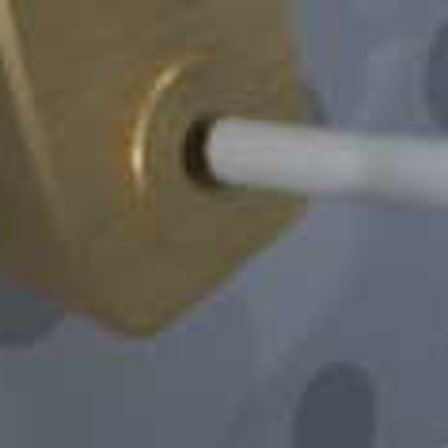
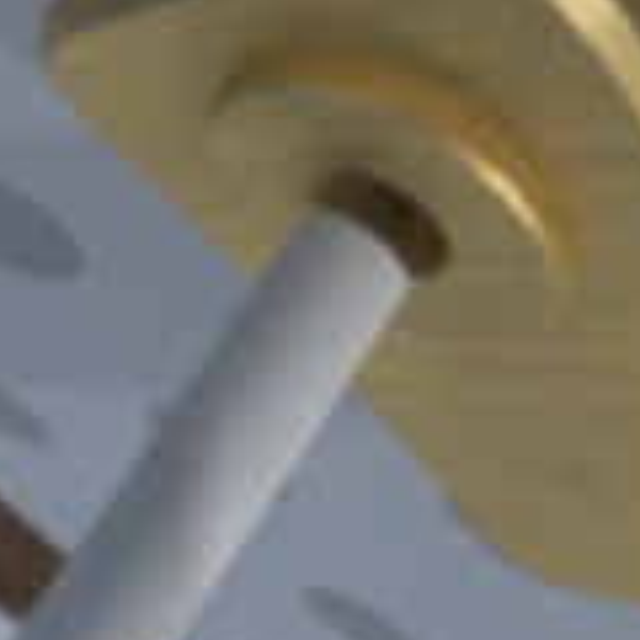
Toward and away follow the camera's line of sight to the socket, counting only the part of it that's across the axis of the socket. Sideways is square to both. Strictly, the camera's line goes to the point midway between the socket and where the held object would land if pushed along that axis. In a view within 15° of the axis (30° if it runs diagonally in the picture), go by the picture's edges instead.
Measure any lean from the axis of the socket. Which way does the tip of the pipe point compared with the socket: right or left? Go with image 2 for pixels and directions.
Right
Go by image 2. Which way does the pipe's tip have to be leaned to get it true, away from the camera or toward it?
Away
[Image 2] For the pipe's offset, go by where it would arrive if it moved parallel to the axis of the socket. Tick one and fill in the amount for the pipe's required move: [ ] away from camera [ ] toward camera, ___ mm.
Toward camera, 1.1 mm
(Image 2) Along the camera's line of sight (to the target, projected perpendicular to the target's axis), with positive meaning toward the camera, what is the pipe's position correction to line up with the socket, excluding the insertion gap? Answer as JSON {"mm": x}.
{"mm": 1.1}
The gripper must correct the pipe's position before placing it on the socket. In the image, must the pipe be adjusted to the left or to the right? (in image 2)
To the right
